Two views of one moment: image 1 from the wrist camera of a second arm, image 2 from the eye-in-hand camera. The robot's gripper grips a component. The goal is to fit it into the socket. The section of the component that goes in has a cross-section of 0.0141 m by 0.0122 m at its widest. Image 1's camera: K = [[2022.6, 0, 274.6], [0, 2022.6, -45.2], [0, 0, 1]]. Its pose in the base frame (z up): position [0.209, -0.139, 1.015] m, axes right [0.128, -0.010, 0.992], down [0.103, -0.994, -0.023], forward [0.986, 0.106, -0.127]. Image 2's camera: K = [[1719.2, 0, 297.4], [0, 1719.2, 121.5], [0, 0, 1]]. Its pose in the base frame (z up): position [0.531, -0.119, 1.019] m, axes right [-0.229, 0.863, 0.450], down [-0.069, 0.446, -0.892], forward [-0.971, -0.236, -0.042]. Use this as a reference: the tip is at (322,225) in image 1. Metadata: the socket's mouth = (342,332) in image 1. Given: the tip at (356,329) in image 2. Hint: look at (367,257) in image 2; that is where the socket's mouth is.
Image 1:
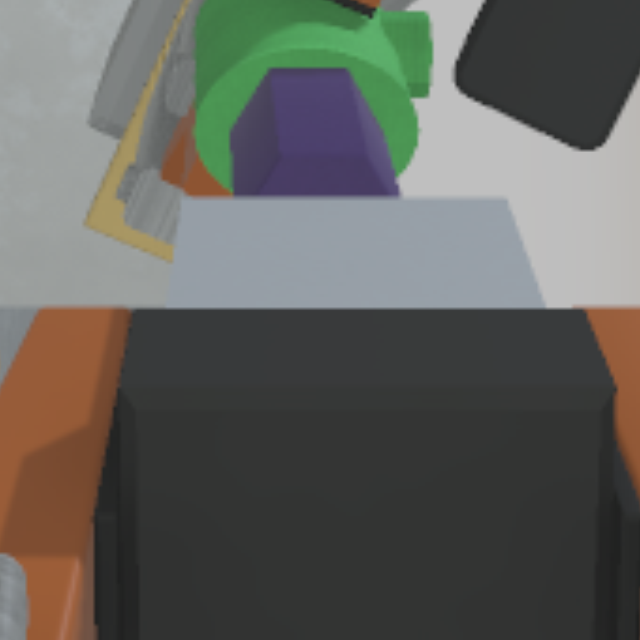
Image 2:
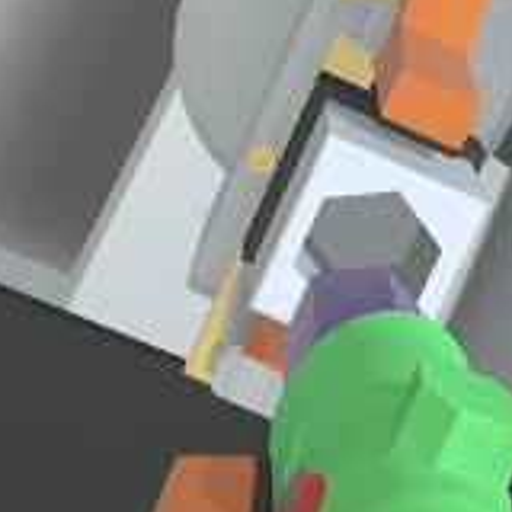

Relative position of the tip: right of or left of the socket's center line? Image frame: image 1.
Left
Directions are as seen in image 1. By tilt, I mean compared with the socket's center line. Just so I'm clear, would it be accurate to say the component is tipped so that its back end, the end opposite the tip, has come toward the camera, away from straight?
Yes
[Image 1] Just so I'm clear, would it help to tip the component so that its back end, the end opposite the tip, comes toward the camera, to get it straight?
No
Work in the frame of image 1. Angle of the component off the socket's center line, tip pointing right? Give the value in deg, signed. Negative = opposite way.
2
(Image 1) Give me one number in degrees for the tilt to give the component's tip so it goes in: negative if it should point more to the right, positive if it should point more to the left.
+2°
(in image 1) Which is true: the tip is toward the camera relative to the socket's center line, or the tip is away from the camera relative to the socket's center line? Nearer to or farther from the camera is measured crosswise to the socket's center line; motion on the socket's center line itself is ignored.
Away
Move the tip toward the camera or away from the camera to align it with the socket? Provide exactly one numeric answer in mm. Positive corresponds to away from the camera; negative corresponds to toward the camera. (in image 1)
-1.4
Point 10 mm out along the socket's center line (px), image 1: (338,280)
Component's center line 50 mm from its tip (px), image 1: (292,43)
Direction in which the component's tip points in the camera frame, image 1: [0.04, 0.25, -0.97]
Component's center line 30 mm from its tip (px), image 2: (377,465)
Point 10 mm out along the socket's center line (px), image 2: (369,281)
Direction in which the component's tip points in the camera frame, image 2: [-0.02, -0.23, 0.97]
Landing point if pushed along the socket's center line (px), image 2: (352,258)
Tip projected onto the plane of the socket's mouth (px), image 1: (331,353)
